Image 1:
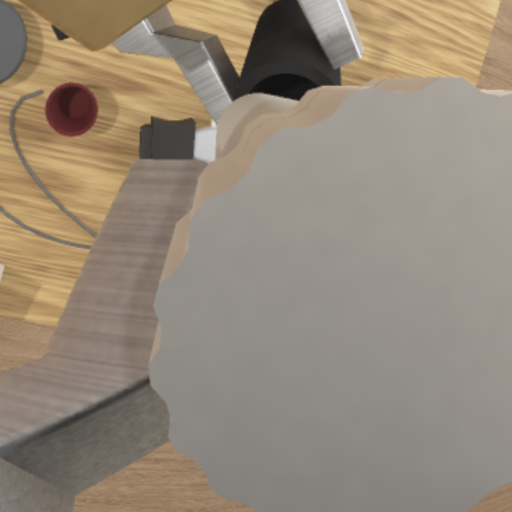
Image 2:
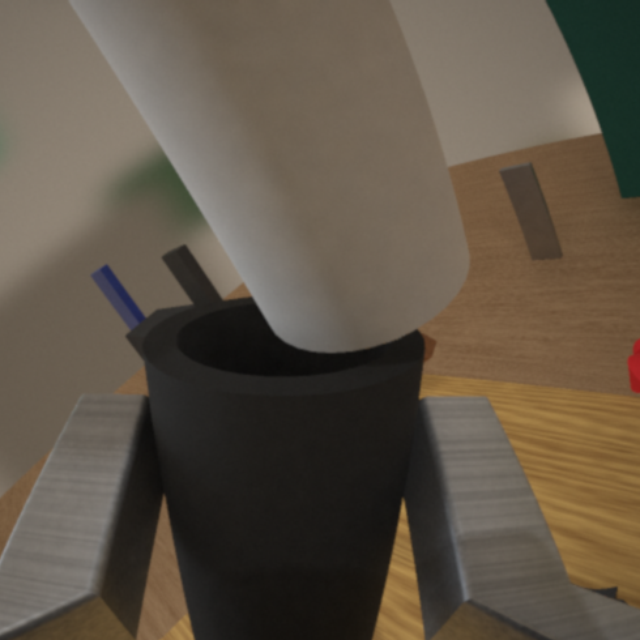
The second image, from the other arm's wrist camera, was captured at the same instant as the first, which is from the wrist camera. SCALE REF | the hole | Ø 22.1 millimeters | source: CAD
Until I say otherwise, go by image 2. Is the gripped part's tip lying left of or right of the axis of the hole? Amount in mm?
8.3 mm right
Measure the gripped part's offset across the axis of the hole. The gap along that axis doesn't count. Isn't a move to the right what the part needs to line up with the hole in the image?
No
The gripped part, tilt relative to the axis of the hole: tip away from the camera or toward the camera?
Away
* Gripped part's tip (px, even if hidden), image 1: (257, 134)
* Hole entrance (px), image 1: (287, 111)
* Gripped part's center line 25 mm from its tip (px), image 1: (266, 146)
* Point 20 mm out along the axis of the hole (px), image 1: (281, 157)
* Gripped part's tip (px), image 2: (366, 281)
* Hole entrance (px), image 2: (283, 331)
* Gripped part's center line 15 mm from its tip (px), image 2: (309, 147)
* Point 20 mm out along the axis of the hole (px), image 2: (281, 131)
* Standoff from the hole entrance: 5.3 mm
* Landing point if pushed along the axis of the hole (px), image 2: (364, 332)
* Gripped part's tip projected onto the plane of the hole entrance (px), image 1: (259, 123)
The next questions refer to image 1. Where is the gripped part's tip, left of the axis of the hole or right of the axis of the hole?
Left
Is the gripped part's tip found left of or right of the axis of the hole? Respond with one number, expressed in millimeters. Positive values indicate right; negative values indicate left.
-6.6
